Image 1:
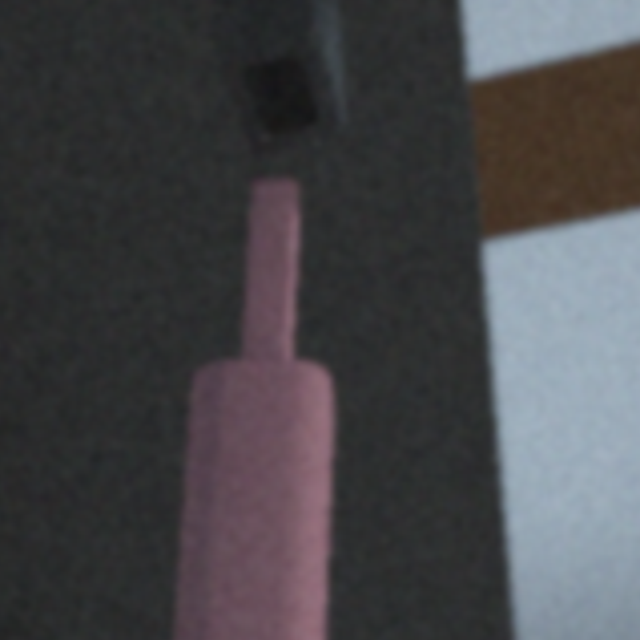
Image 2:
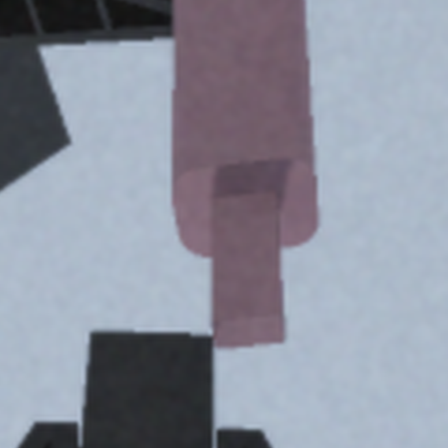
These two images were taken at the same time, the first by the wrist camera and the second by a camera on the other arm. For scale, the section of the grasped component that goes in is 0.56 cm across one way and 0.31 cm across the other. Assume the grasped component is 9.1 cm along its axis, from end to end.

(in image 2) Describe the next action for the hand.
Swing the grasped component's rear end 5.4° away from the camera, pivoting on its leading end. Twist it 11.1° counterclockwise, as seen from its rear end. Shift the grasped component 8 mm left and 2 mm away from the camera. Then slide it straight in.
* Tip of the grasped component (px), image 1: (275, 205)
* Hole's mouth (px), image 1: (280, 100)
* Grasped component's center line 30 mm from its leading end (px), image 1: (253, 602)
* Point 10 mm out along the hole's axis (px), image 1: (287, 234)
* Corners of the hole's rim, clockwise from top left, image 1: (241, 71), (298, 56), (319, 127), (264, 141)
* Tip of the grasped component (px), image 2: (248, 332)
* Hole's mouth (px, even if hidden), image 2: (150, 365)
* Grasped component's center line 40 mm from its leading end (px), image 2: (241, 56)
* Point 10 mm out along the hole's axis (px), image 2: (153, 292)
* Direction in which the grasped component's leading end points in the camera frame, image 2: [-0.06, 0.74, -0.67]
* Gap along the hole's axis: 2 mm
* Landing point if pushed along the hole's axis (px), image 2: (248, 345)
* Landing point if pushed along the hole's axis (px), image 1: (274, 186)
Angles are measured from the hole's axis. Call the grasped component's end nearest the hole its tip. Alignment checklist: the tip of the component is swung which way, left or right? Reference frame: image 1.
right
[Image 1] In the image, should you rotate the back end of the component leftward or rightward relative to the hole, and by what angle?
Rightward, 5.3°
